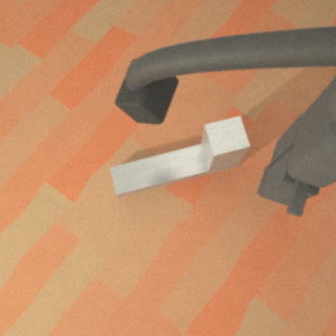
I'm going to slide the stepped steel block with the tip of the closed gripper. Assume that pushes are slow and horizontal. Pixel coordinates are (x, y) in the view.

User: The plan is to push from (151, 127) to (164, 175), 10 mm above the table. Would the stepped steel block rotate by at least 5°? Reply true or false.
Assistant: true
